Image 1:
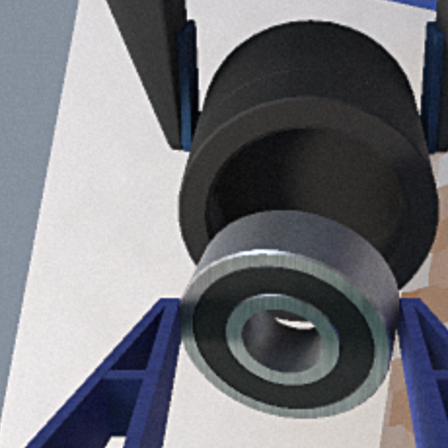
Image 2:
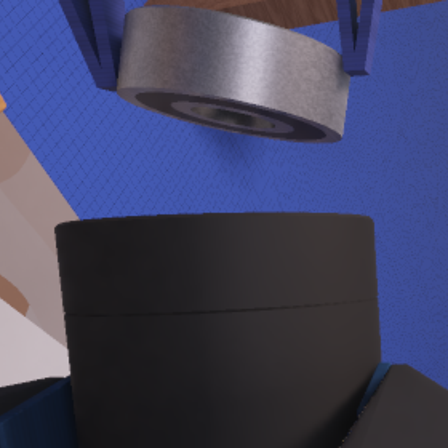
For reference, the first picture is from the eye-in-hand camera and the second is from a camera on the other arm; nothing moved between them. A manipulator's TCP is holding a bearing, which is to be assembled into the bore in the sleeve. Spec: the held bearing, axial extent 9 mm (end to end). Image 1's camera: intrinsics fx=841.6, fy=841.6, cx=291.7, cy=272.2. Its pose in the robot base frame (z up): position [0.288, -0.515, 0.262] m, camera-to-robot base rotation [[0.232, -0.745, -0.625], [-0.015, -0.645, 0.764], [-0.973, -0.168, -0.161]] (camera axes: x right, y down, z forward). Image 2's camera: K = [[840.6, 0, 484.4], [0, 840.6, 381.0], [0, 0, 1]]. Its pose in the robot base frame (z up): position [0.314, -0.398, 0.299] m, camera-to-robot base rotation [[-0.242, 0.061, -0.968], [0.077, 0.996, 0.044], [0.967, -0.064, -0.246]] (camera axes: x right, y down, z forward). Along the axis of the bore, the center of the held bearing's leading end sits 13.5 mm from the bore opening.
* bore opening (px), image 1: (307, 220)
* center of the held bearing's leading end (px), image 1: (297, 297)
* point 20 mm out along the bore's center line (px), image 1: (306, 301)
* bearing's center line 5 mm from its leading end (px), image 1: (289, 320)
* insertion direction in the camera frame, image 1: [0.02, -0.57, 0.82]
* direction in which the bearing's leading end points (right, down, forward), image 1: [0.21, -0.58, 0.78]
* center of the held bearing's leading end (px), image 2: (233, 118)
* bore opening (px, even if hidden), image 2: (222, 222)
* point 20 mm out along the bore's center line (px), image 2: (208, 58)
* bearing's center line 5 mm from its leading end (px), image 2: (238, 78)
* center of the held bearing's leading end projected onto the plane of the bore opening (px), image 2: (241, 223)
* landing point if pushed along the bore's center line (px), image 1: (299, 244)
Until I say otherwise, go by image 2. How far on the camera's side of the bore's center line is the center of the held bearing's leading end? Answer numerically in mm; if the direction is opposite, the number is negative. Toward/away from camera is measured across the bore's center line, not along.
-3.7
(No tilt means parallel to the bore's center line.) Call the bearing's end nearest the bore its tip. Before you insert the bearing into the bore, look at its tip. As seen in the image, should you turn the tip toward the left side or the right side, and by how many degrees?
The right side, 11 degrees
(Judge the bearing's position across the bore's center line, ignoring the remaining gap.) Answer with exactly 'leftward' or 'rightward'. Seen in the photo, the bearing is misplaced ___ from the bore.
rightward
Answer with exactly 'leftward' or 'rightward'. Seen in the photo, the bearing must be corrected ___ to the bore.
leftward
